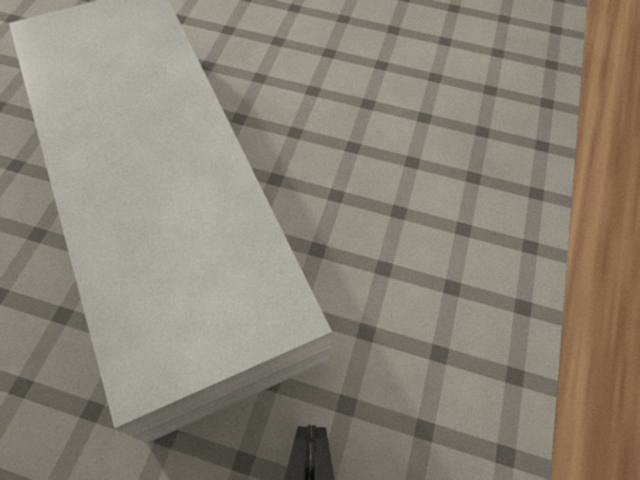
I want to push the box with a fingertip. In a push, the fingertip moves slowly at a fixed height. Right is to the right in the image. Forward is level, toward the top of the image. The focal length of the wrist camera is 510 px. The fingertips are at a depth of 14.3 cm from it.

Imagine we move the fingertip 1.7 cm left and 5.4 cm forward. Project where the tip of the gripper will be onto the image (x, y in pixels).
(261, 271)

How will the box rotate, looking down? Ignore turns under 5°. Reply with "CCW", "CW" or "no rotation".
CCW
